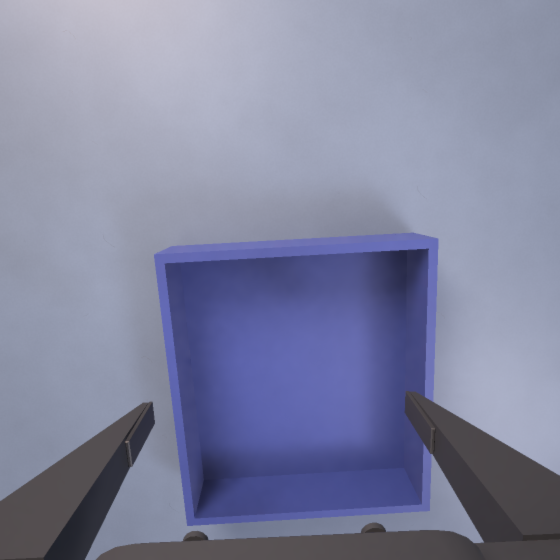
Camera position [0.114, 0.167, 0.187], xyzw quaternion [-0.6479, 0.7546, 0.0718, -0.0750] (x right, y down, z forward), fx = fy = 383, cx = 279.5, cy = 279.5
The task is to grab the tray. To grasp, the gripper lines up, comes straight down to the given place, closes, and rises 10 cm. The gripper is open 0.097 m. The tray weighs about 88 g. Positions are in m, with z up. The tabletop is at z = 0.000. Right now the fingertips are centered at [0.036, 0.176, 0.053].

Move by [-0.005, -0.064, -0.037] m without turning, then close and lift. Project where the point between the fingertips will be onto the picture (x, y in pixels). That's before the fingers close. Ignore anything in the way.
[410, 356]

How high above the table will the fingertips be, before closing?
0.016 m

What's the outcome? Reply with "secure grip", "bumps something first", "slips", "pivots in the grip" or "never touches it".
secure grip

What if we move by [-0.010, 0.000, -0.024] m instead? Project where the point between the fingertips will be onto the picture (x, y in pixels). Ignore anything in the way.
[282, 398]
